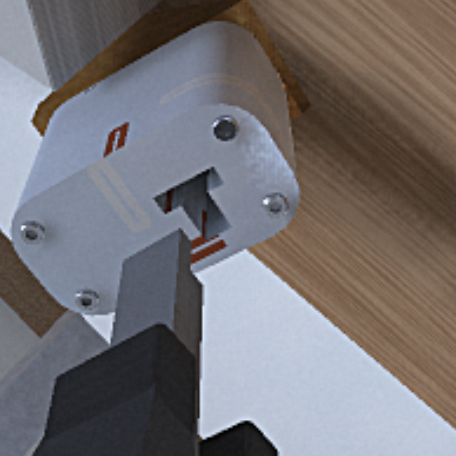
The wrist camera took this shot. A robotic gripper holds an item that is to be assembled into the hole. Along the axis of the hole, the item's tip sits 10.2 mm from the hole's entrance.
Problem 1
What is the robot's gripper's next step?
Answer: Twist the item 2.9 degrees clockwise, as seen from its tail end. Move the item 4.2 mm right and 5.8 mm toward the camera. Then push it straight in.
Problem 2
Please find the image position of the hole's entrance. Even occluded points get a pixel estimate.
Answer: (201, 208)
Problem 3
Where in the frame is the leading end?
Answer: (171, 268)
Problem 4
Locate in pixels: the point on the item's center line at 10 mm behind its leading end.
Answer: (168, 305)
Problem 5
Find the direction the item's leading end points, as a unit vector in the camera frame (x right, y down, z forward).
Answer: [-0.02, -0.56, 0.83]
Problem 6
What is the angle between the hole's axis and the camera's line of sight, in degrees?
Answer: 30.8
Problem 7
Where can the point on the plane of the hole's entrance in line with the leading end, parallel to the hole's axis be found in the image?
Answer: (174, 235)
